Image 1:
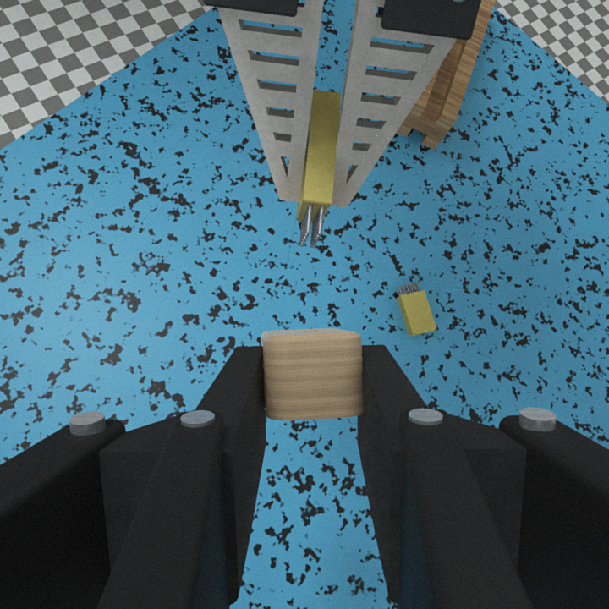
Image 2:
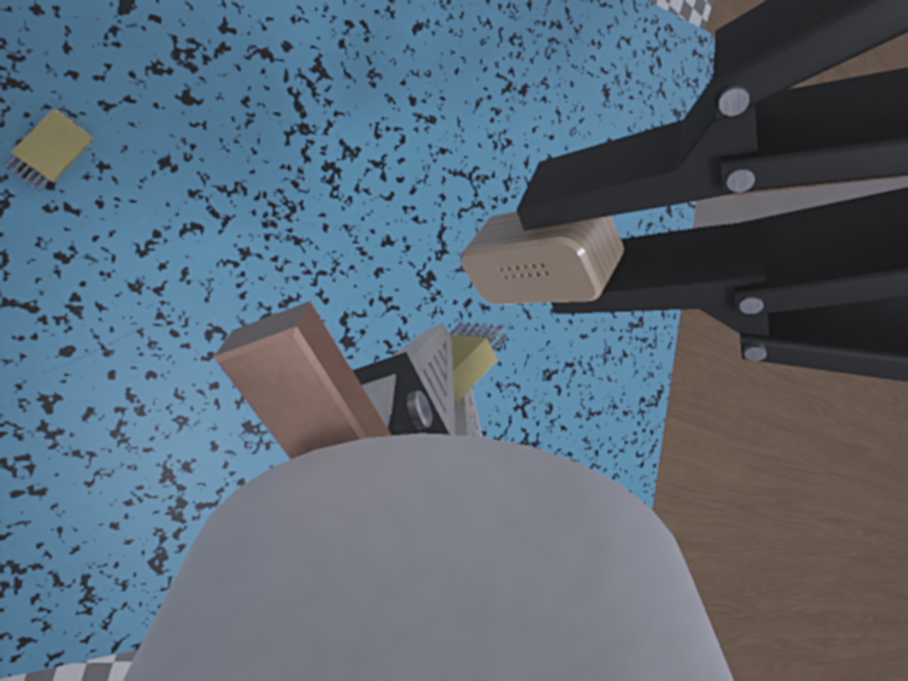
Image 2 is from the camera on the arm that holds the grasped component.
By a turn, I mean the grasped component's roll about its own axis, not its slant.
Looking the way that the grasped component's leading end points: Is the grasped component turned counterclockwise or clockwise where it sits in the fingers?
Counterclockwise

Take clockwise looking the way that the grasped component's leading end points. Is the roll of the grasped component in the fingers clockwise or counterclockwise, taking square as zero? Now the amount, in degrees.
Counterclockwise, 2.7°
